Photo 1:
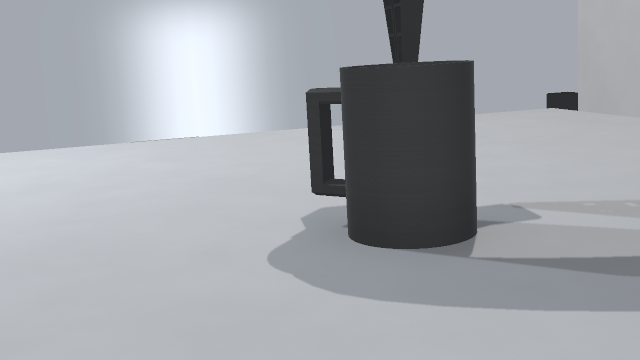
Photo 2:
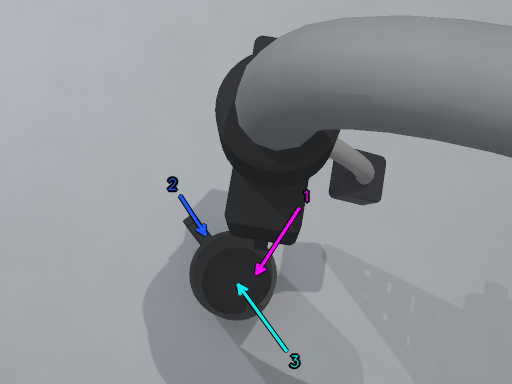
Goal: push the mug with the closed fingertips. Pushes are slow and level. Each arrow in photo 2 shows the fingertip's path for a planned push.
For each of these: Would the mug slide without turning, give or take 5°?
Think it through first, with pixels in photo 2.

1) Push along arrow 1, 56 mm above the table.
Center of mass: (230, 273)
Path: (298, 208) to (256, 273)
Looking along the push, its line passes 20 mm left of the center of mass.
Pushing on the left turns it clockwise.
Answer: No.
